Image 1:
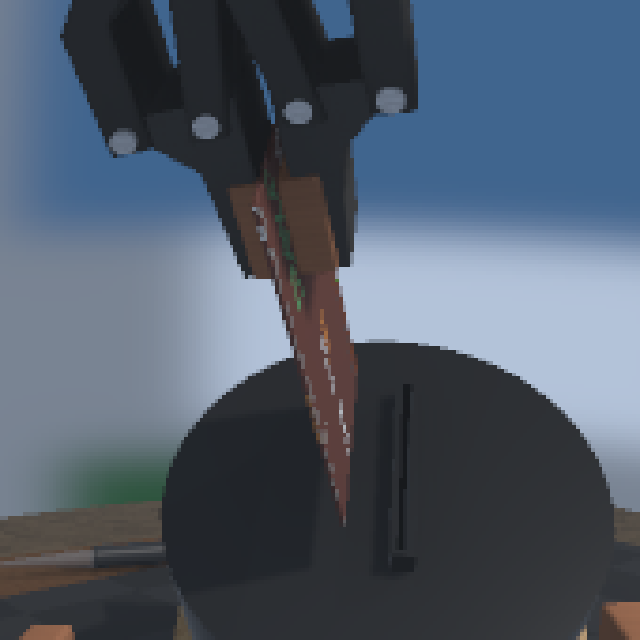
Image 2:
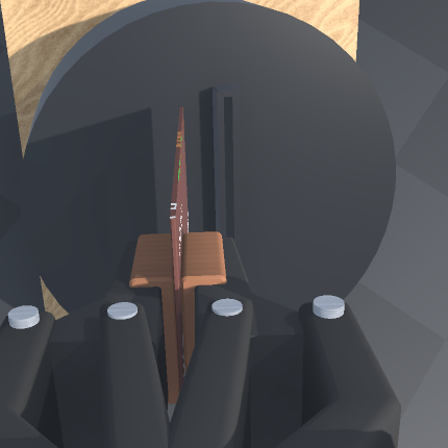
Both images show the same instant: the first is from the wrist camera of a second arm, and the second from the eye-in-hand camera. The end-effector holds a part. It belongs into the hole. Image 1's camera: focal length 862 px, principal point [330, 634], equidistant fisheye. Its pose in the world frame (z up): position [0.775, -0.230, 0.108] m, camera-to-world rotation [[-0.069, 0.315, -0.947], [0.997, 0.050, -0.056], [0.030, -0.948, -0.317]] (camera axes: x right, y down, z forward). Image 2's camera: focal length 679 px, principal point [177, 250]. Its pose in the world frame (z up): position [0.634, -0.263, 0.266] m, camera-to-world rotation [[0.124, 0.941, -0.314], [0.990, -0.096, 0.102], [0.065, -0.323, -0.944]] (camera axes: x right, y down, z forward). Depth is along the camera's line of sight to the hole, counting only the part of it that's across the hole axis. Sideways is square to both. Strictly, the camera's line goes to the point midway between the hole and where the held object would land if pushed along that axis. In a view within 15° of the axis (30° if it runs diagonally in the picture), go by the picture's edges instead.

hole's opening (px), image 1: [405, 459]
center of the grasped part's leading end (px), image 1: [350, 441]
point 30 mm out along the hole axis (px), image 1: [411, 374]
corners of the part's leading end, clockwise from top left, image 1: [353, 372], [357, 371], [345, 522], [341, 522]
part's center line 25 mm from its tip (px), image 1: [332, 367]
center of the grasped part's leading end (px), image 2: [185, 200]
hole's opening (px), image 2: [229, 190]
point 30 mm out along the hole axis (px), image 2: [253, 227]
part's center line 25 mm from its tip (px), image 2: [184, 233]
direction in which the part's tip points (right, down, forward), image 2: [0.02, -0.40, 0.92]
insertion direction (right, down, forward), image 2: [-0.13, -0.40, 0.91]
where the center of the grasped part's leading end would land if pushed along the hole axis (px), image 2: [183, 194]
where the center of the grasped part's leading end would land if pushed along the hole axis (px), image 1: [350, 456]

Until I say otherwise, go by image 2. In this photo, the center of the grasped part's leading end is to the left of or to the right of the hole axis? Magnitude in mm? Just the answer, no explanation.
left, 12.7 mm

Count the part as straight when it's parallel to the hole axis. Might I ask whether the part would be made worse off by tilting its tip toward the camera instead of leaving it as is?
No

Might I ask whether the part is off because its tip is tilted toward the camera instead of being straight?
No

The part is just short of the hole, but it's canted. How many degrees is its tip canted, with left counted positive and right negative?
-8°

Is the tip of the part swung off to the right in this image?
Yes.

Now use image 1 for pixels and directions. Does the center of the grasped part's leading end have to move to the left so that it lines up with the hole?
no

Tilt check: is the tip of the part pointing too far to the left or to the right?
right

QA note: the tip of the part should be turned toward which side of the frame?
Left
